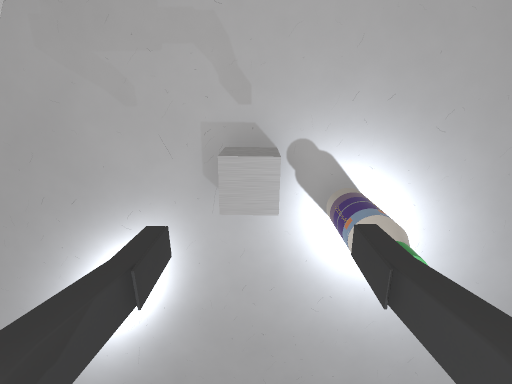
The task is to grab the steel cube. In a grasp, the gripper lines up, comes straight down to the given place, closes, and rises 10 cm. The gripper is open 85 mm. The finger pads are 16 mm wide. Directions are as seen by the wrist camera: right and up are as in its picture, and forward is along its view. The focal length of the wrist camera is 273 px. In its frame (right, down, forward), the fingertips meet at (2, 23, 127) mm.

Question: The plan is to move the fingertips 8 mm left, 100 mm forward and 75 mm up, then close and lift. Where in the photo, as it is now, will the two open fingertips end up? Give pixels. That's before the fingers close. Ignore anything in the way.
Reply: (197, 129) and (299, 128)

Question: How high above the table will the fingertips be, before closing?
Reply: 25 mm

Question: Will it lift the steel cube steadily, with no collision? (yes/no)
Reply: no

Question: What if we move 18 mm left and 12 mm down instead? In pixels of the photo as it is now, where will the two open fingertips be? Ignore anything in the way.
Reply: (131, 265) and (312, 264)

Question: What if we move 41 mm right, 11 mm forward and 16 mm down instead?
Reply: (257, 269) and (425, 268)

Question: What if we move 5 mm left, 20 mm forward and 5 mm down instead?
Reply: (173, 244) and (330, 243)

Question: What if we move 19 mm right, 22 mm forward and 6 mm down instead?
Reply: (216, 245) and (371, 244)
